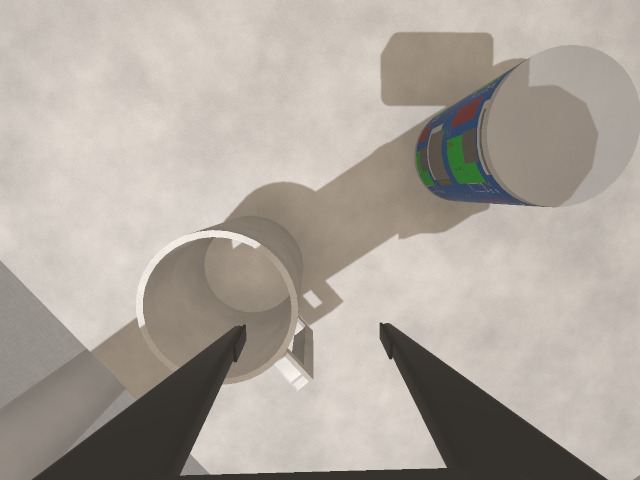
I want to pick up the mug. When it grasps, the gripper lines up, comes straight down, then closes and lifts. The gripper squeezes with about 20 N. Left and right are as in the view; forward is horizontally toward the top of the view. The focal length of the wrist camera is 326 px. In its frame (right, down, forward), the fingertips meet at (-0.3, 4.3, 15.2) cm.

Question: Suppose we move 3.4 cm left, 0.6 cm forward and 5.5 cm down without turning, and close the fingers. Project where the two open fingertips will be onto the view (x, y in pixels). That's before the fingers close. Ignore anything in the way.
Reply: (208, 287) and (307, 285)

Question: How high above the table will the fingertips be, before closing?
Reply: 6.8 cm

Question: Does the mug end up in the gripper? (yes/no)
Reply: yes
